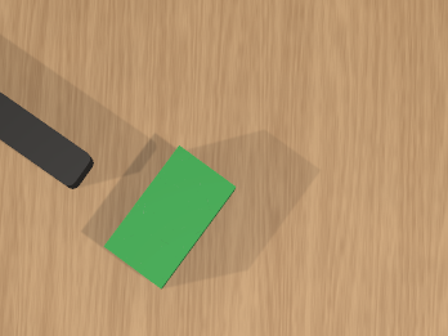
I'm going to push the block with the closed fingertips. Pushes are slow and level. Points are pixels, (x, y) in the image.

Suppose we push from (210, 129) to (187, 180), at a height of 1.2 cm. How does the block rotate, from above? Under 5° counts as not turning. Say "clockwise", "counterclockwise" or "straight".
straight
